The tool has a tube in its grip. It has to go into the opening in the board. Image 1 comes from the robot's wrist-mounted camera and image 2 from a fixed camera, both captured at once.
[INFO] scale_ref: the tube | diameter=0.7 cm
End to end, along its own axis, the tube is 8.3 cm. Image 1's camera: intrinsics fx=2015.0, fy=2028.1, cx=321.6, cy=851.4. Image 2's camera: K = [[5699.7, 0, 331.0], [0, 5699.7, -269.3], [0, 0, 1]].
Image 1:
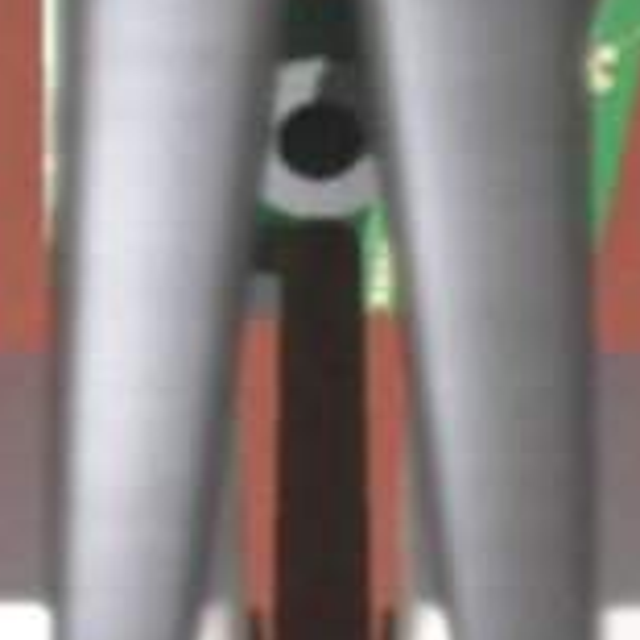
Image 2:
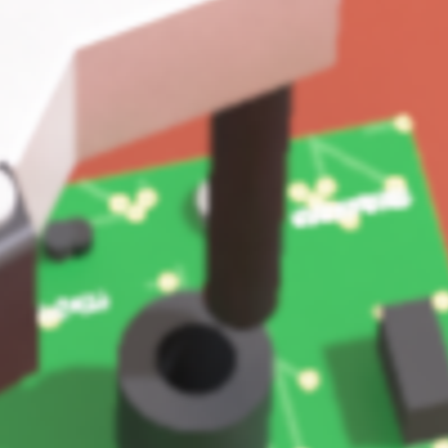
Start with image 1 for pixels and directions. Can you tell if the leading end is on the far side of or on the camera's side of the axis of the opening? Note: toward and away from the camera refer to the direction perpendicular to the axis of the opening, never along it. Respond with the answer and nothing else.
Far side
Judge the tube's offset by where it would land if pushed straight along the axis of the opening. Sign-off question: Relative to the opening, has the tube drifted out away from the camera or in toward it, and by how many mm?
Out away from the camera, 4.2 mm
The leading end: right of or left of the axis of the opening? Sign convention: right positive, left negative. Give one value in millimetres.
+0.2
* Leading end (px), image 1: (322, 252)
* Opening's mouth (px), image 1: (319, 141)
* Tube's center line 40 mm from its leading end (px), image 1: (322, 604)
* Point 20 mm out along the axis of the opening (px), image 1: (319, 292)
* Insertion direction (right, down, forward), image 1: [0.00, -0.79, 0.62]
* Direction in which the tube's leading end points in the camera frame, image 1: [0.00, -0.79, 0.62]
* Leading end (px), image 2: (241, 296)
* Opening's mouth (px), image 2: (195, 359)
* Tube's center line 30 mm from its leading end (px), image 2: (250, 129)
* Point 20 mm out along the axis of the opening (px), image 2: (199, 253)
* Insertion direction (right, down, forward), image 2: [-0.04, 0.55, 0.83]
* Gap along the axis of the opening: 9.1 mm
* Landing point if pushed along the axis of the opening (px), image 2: (238, 344)
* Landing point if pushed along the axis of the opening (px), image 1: (322, 186)
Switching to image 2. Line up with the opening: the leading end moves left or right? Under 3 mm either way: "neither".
Left
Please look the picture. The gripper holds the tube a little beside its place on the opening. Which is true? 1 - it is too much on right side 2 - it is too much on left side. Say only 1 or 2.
1
